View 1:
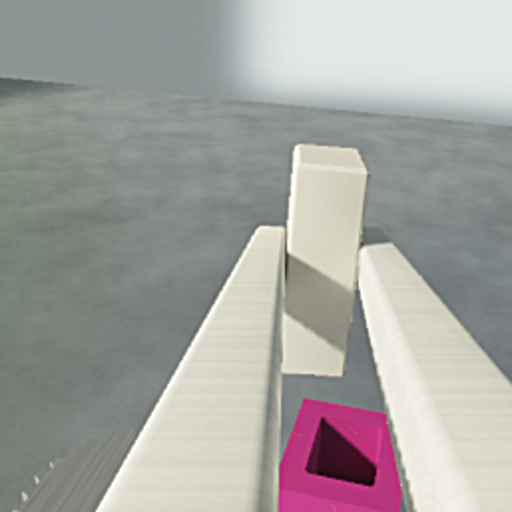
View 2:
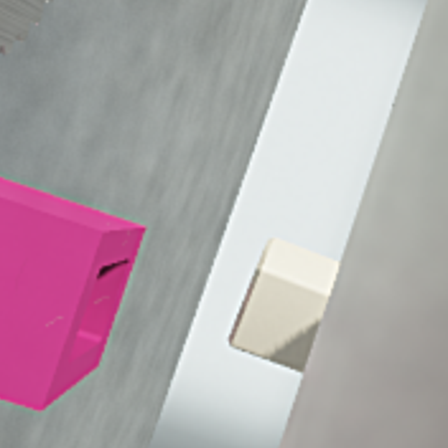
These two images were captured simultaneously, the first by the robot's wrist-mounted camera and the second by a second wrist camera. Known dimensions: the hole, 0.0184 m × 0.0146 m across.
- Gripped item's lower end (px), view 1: (309, 353)
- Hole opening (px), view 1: (345, 449)
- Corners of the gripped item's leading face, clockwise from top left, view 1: (282, 332), (334, 336), (340, 377), (280, 373)
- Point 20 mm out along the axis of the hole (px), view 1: (351, 369)
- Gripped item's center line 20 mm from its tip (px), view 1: (318, 269)
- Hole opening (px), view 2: (100, 307)
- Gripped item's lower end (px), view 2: (248, 287)
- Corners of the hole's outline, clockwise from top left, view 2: (100, 267), (129, 258), (100, 342), (66, 365)
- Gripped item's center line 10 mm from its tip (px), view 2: (307, 309)
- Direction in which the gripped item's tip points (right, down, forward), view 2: [-0.92, -0.36, -0.11]
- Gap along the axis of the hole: 20.0 mm
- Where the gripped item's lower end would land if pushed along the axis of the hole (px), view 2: (126, 246)
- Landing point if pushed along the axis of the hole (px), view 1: (305, 430)
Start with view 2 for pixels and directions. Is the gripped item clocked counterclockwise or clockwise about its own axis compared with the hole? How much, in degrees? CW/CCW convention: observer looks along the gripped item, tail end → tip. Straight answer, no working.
14° counterclockwise
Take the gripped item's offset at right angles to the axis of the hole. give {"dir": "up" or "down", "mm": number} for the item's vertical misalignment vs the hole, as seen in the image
{"dir": "up", "mm": 10.2}
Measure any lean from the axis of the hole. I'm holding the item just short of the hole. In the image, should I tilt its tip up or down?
Down
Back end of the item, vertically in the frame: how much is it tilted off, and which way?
2°, down
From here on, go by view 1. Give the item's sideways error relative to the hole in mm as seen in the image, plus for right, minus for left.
-9.3 mm
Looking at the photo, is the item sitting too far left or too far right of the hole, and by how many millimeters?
Too far left, 9.3 mm
